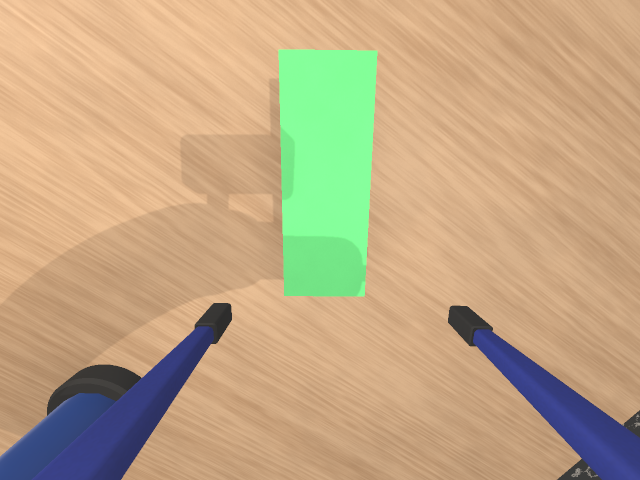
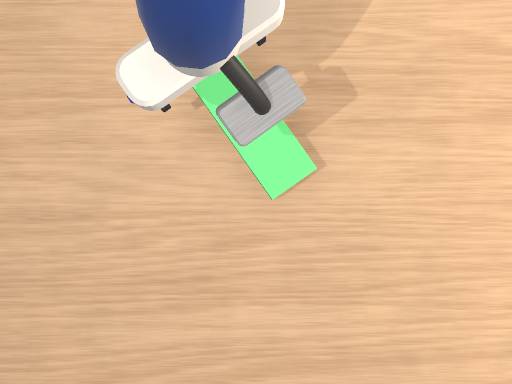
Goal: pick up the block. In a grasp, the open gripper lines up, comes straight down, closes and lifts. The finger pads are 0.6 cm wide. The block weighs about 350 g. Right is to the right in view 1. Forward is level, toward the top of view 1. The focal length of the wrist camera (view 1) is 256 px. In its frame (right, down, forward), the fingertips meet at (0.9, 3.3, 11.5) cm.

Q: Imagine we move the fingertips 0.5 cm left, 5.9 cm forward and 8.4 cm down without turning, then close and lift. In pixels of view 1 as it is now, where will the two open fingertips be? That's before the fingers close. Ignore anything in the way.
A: (257, 178) and (393, 180)

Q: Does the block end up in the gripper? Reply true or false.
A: true
